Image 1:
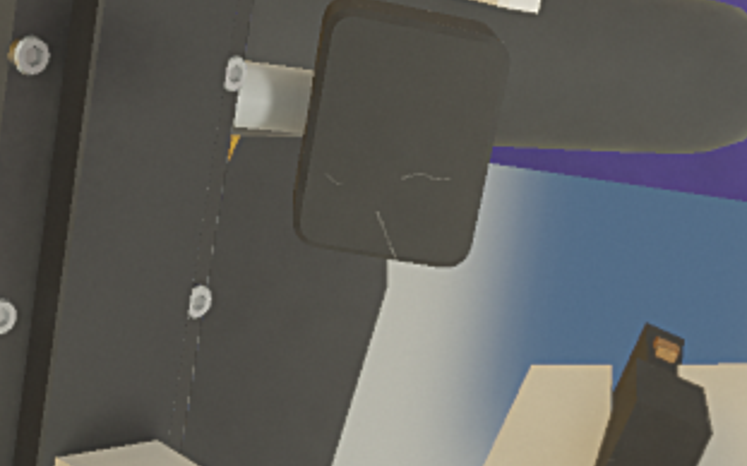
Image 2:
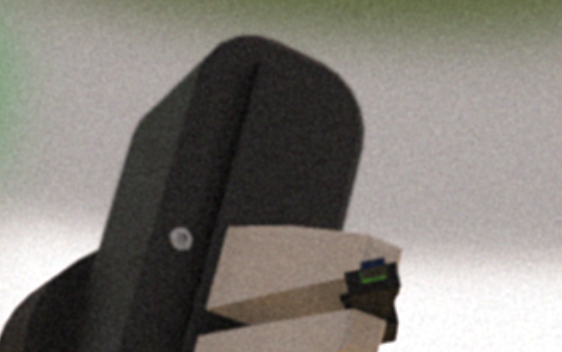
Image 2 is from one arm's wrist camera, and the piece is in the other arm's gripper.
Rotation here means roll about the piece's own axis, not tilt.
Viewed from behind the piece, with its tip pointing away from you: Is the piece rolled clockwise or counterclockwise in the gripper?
Clockwise

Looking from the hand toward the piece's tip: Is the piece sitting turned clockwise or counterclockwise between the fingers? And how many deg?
Clockwise, 25 deg

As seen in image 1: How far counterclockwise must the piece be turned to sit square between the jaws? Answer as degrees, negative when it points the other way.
25

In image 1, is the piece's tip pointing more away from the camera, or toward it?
Away

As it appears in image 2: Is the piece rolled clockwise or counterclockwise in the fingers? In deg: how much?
Counterclockwise, 25 deg
